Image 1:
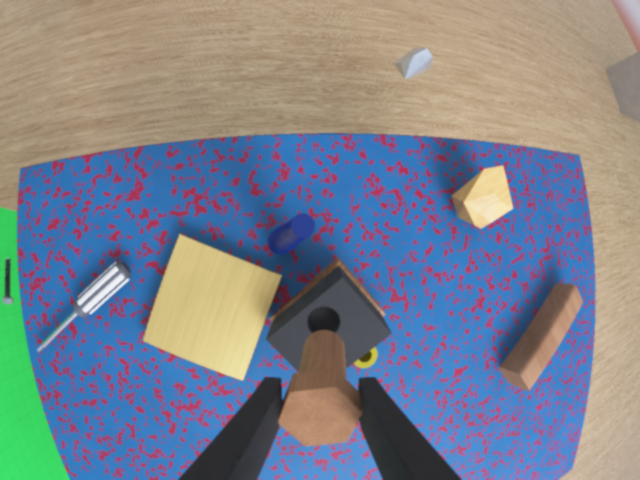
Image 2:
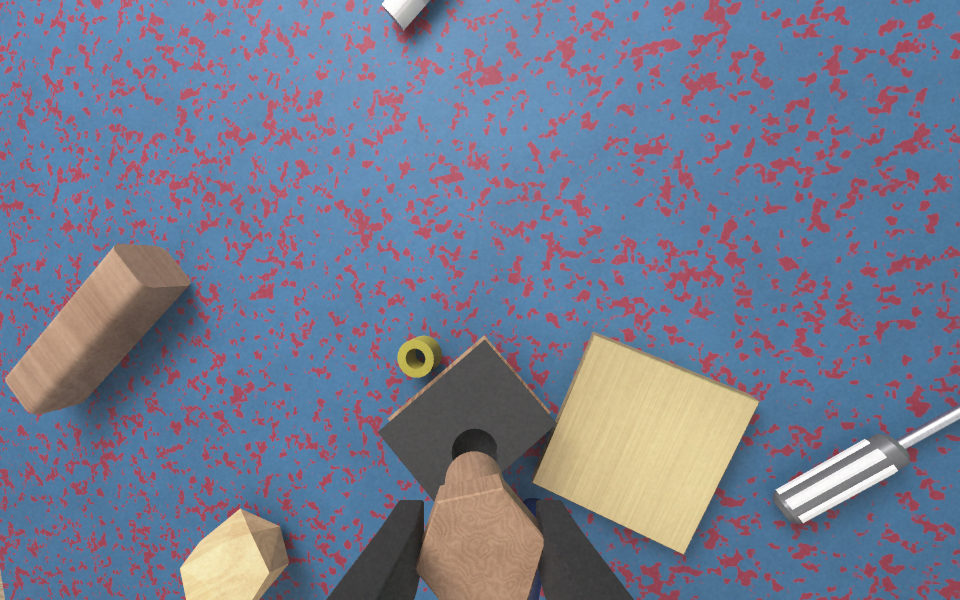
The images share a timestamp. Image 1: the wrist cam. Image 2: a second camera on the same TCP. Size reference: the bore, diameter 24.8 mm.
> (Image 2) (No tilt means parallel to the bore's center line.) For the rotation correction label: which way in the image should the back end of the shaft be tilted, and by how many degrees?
Left, 2°
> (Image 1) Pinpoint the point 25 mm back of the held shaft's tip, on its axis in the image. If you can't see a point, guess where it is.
(323, 366)
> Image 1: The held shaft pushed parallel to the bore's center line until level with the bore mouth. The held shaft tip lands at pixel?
(323, 320)
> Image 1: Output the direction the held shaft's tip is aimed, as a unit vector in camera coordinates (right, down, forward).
[0.04, -0.12, 0.99]
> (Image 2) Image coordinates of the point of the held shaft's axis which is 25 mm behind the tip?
(475, 499)
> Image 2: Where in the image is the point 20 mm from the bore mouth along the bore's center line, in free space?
(474, 462)
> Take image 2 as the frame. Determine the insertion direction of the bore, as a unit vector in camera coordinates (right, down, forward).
[0.00, 0.11, 0.99]
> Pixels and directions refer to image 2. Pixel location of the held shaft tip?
(473, 479)
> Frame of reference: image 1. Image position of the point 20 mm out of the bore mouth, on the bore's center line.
(324, 332)
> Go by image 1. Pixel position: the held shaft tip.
(324, 346)
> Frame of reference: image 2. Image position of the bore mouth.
(474, 452)
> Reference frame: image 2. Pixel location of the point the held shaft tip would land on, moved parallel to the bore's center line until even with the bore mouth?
(474, 454)
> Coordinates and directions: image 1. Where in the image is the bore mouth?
(323, 322)
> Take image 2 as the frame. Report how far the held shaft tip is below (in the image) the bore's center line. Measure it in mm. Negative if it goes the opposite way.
1.1
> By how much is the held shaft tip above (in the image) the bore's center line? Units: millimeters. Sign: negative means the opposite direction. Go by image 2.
-1.1
